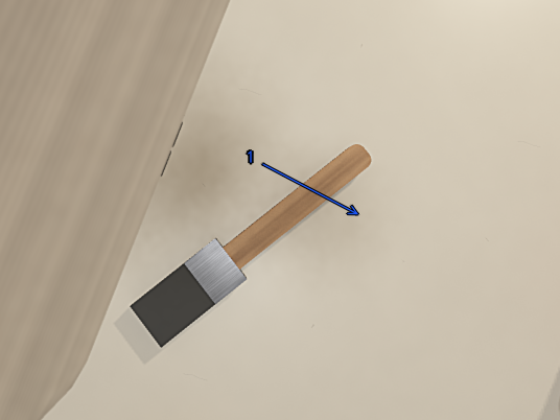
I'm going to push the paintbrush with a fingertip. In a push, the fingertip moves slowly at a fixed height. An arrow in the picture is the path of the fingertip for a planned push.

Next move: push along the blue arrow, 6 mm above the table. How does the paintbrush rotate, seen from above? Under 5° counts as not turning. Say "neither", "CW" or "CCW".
CW
